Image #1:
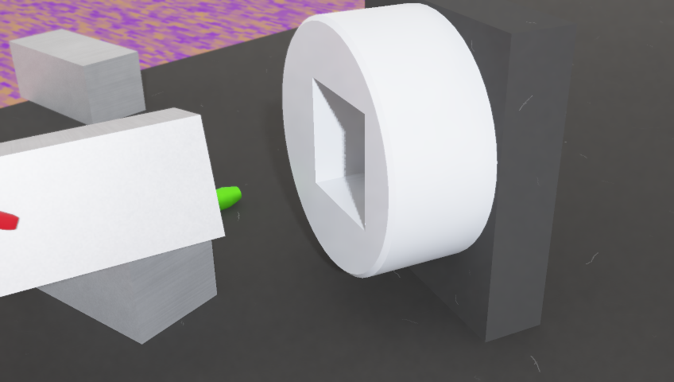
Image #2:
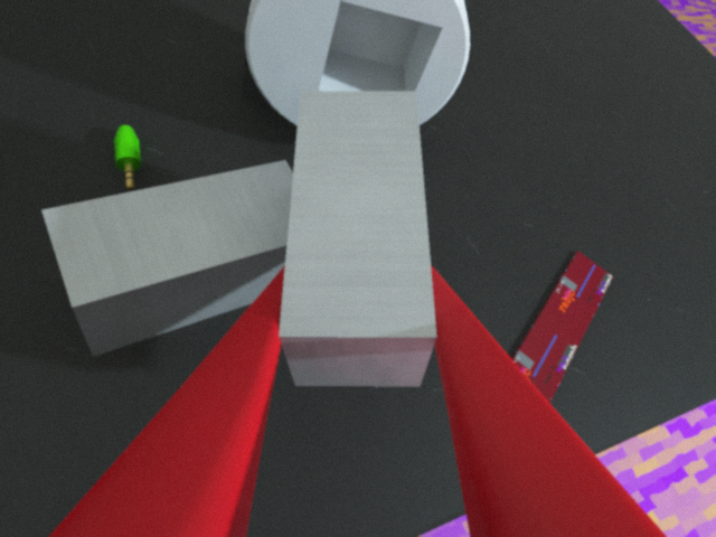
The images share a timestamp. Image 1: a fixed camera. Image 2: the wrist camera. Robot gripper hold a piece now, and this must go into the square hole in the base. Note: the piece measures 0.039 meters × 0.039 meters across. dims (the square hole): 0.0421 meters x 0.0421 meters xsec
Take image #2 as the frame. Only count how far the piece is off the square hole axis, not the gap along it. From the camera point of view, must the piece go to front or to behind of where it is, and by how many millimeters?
To behind, 2.5 mm
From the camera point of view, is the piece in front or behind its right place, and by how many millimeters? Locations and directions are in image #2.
In front, 2.5 mm
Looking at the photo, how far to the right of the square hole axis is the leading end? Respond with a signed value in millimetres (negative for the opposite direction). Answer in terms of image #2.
-8.0
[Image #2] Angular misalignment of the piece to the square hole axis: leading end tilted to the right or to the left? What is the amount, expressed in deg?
0 deg
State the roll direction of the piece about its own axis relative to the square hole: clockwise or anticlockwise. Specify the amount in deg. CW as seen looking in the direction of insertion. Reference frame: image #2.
15 deg anticlockwise
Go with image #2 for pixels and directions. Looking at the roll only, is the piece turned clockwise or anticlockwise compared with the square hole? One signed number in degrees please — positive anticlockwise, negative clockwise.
15
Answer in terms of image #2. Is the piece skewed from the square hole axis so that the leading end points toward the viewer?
Yes
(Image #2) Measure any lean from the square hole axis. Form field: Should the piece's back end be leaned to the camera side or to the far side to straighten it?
The back end should be leaned 2° to the camera side.
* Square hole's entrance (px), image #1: [337, 151]
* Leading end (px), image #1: [198, 168]
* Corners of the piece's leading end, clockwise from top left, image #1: [174, 107], [200, 114], [225, 235], [196, 213]
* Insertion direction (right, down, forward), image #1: [0.91, -0.20, 0.37]
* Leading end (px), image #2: [358, 133]
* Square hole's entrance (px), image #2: [377, 60]
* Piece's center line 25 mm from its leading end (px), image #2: [358, 186]
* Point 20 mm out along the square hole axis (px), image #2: [378, 91]
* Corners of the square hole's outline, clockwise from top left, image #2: [340, 0], [442, 27], [407, 109], [318, 90]
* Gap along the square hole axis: 47.4 mm
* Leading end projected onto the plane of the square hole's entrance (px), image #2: [358, 55]
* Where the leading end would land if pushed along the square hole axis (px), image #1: [328, 143]
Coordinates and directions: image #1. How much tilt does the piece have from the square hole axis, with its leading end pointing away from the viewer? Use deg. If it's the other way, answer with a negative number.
-1
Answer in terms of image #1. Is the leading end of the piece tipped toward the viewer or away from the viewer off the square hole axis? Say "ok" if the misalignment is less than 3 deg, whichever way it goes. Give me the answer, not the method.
ok
